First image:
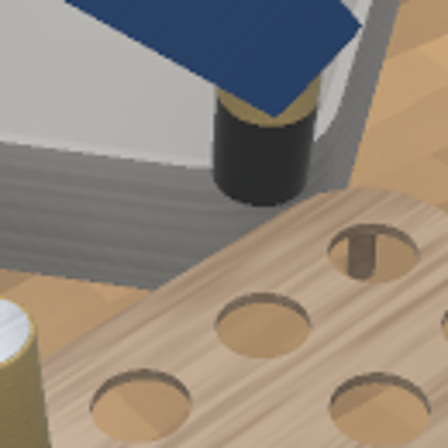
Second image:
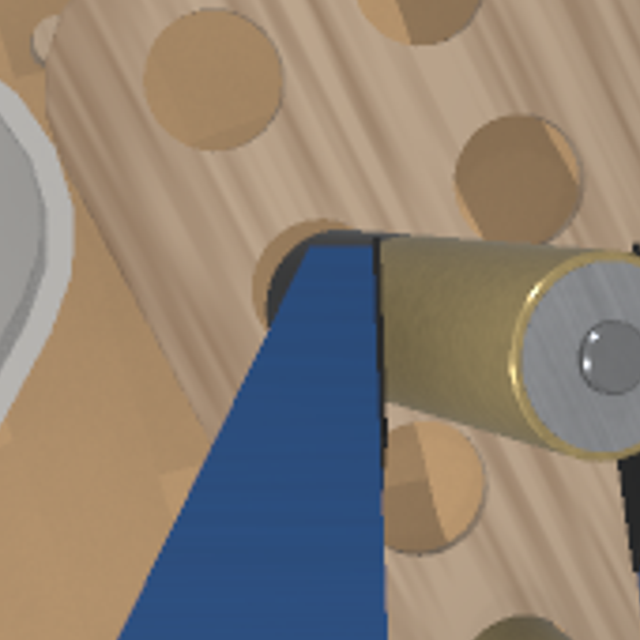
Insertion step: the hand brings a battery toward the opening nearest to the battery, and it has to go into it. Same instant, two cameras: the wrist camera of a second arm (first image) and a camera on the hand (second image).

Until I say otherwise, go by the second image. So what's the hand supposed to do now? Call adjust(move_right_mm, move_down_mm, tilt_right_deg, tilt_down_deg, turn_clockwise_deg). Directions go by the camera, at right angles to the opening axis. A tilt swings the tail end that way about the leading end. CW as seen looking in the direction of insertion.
adjust(3.4, 0.6, -10, 1, 0)
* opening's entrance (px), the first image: (263, 324)
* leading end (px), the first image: (260, 171)
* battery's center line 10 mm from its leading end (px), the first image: (264, 124)
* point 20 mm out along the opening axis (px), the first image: (262, 225)
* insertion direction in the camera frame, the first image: [-0.01, 0.75, 0.66]
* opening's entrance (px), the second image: (320, 288)
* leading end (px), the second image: (337, 306)
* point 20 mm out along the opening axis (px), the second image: (358, 305)
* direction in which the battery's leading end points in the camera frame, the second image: [-0.38, -0.05, 0.92]
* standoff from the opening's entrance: 27.4 mm
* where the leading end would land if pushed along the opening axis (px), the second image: (289, 283)
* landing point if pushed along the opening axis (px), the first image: (260, 309)
